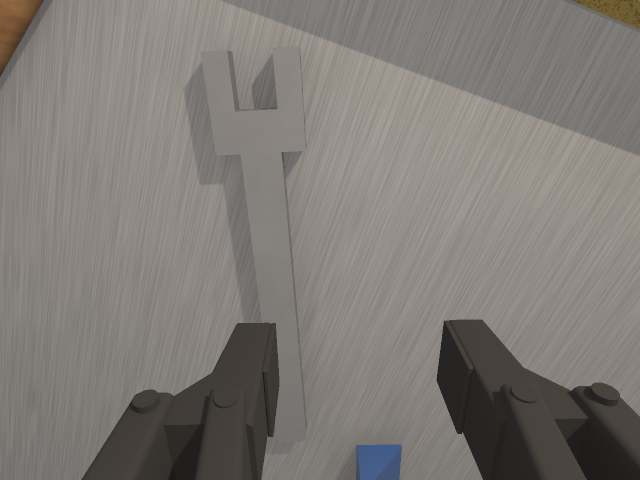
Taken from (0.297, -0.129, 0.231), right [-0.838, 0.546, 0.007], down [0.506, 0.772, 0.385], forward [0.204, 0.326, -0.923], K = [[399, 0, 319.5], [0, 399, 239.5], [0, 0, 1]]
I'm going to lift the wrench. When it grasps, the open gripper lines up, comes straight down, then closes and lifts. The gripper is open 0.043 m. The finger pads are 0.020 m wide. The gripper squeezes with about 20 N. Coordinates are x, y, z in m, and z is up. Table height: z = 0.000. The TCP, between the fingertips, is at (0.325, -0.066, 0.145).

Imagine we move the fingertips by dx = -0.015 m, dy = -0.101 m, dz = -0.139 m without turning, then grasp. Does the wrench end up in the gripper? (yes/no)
no

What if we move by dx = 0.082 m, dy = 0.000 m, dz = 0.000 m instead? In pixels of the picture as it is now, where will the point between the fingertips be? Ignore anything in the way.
(129, 472)

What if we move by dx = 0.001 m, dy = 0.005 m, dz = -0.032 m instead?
(354, 303)

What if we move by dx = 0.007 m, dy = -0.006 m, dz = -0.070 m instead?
(322, 243)
